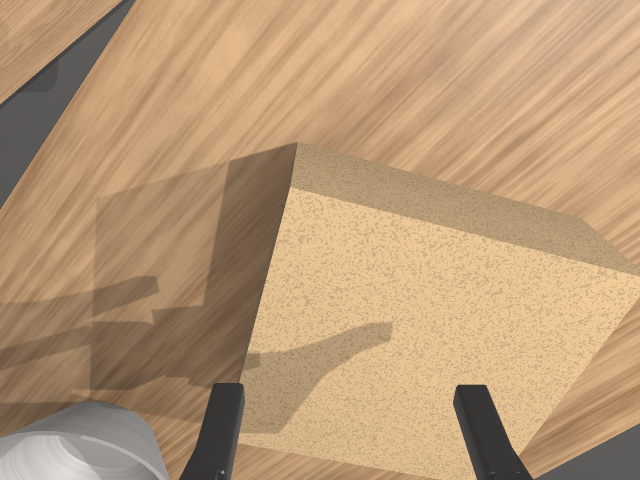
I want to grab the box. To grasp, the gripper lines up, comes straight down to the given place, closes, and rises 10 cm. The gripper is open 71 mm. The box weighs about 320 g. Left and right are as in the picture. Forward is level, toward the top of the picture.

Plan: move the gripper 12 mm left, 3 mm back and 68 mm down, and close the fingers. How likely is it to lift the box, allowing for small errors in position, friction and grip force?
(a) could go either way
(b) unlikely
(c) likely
b

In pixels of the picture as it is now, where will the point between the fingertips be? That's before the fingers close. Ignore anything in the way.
[316, 286]
